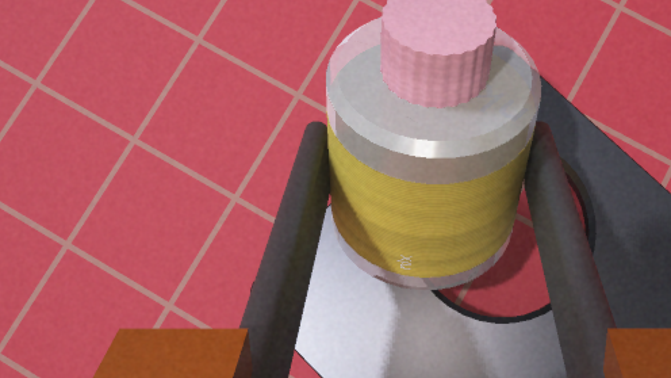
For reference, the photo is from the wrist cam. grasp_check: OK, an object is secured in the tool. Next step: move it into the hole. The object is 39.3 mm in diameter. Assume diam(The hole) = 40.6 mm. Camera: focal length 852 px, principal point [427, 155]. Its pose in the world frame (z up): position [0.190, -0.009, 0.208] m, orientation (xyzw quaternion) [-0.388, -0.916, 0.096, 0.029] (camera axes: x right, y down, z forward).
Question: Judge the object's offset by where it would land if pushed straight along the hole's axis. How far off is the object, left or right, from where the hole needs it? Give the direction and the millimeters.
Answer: 17.9 mm left

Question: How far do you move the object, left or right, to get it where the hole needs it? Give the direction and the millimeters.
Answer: 17.9 mm right

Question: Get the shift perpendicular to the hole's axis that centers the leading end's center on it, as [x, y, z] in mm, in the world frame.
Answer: [-12.0, 13.3, 0.0]

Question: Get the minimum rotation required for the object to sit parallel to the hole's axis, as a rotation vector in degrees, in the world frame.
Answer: [-18, 25, 0]

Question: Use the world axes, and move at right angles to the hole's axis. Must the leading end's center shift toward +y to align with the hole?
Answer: Yes

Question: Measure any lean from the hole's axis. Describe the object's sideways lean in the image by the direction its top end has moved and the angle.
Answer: Right, 4°

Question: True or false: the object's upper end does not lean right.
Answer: false

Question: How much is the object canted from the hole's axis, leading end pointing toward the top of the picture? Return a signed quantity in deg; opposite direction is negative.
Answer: -31
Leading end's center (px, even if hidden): [422, 219]
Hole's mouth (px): [501, 227]
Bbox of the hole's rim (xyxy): [414, 141, 589, 316]
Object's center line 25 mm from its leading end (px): [428, 140]
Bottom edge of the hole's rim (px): [502, 317]
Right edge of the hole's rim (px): [589, 227]
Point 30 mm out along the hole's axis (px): [511, 209]
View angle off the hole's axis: 8°
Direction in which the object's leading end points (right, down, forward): [-0.06, 0.67, 0.74]
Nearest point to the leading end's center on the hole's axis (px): [504, 221]
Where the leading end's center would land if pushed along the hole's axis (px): [423, 224]
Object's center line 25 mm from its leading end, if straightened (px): [418, 202]
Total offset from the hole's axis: 17.9 mm
